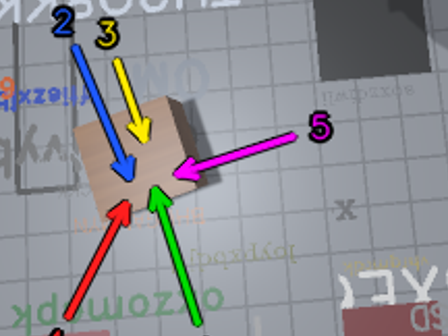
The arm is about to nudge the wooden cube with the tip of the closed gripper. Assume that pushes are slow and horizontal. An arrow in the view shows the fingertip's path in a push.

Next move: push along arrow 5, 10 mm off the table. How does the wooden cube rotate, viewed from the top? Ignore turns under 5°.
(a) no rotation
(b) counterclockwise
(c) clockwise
c
